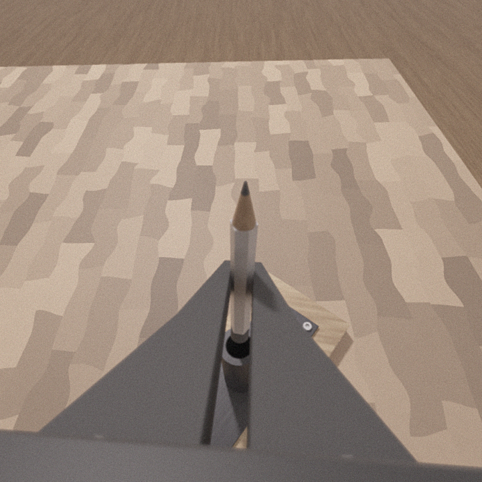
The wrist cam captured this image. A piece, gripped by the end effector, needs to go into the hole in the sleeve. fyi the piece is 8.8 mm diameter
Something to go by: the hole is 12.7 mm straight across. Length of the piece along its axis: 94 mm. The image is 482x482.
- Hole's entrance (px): (239, 345)
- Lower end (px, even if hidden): (239, 335)
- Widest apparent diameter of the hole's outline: 27 px
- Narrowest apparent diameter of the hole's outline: 26 px
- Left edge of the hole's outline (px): (226, 346)
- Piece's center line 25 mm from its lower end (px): (240, 309)
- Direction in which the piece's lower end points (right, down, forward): [-0.02, 0.66, 0.75]
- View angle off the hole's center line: 23 degrees
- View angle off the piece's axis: 25 degrees
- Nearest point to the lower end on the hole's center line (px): (239, 343)
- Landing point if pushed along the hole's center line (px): (239, 336)
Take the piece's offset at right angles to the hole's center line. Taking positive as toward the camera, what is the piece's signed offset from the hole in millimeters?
-4.3 mm
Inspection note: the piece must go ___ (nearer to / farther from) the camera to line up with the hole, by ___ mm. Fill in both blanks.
Nearer to, 4.3 mm
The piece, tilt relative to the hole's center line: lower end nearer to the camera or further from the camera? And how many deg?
1 degree nearer
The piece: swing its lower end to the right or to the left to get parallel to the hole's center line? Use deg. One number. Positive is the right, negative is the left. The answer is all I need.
+2
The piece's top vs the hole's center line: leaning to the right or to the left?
Right
